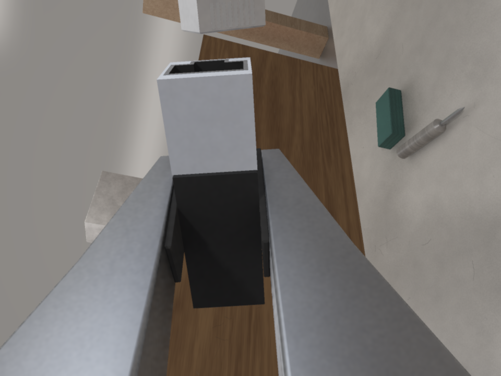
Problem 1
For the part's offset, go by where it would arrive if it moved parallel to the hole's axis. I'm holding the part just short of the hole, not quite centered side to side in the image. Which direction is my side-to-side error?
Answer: Rightward.
